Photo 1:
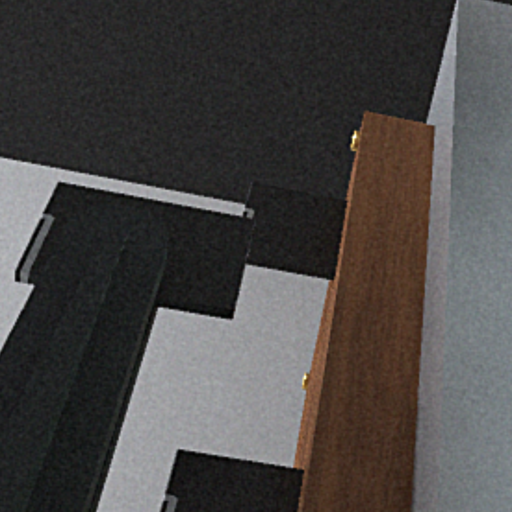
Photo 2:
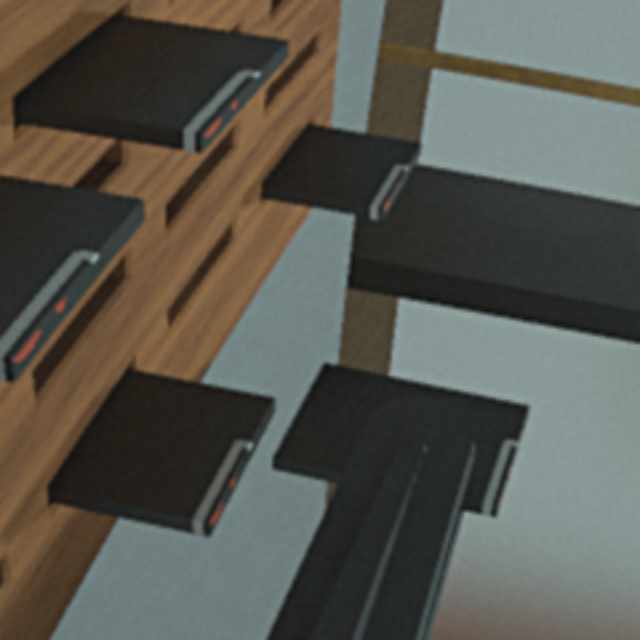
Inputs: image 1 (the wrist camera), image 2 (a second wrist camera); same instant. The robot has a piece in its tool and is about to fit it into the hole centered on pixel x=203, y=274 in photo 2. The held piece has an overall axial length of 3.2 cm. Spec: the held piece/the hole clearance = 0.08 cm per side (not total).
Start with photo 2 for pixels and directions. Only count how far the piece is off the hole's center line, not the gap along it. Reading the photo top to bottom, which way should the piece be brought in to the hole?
Toward the top
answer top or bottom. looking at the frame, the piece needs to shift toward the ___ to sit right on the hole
top
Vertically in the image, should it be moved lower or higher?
Higher
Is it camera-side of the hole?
No.
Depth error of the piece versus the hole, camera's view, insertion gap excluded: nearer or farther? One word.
farther
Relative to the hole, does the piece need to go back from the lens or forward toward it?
Forward toward the lens, 9.9 mm.
